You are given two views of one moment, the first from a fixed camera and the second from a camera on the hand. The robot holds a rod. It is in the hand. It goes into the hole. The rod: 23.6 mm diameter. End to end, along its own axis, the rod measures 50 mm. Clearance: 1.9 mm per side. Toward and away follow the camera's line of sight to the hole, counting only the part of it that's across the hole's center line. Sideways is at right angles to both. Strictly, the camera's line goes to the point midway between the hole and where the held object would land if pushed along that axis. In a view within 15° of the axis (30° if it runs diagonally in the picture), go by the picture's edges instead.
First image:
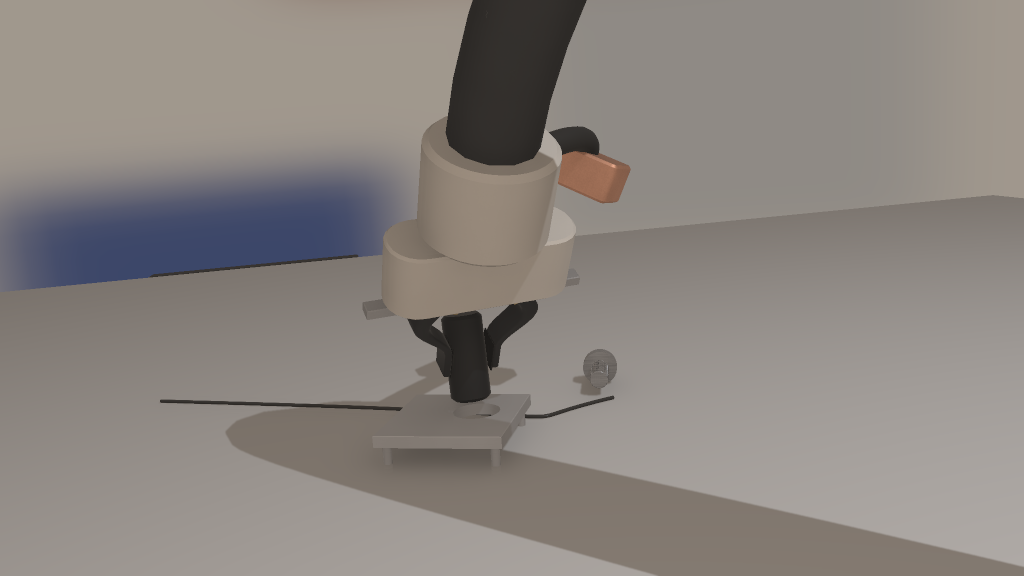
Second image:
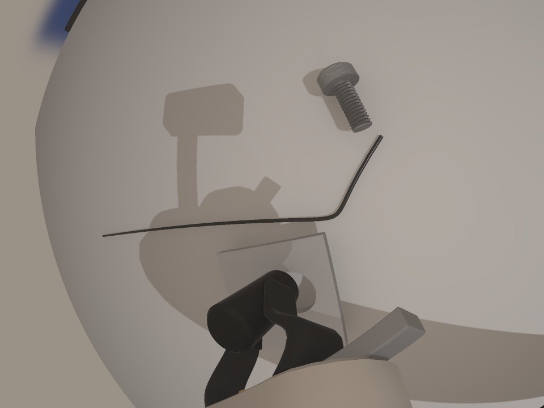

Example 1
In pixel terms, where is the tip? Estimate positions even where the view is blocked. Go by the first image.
(471, 398)
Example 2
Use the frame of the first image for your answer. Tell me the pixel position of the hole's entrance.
(476, 410)
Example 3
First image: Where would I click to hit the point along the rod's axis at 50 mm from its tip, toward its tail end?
(460, 313)
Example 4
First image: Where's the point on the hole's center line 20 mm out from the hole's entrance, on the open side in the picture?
(473, 377)
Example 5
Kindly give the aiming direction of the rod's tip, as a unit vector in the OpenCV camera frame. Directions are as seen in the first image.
[0.11, 0.99, 0.12]
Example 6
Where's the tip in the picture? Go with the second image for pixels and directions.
(280, 288)
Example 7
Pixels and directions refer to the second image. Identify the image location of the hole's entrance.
(293, 293)
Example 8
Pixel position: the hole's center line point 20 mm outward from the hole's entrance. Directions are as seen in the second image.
(280, 309)
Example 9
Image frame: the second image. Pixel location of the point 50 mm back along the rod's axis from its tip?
(225, 331)
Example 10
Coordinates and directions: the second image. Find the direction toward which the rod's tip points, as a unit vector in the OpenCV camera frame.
[0.46, -0.06, 0.88]
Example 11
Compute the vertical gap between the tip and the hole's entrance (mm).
5.6 mm
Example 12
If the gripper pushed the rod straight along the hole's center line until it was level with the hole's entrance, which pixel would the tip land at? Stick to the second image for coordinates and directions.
(284, 284)
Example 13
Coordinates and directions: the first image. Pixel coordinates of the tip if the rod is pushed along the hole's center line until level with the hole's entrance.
(472, 407)
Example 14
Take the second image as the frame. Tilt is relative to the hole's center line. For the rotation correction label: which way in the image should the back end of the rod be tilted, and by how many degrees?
Right, 4°
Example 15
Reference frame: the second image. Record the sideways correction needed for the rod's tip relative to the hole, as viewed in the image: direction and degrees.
Left, 4°
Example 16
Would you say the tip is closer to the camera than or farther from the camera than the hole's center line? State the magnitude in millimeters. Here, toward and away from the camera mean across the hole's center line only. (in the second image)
Closer, 0.7 mm
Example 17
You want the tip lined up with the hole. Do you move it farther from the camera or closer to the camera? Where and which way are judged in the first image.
Closer
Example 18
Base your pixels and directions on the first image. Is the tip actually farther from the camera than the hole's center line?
Yes
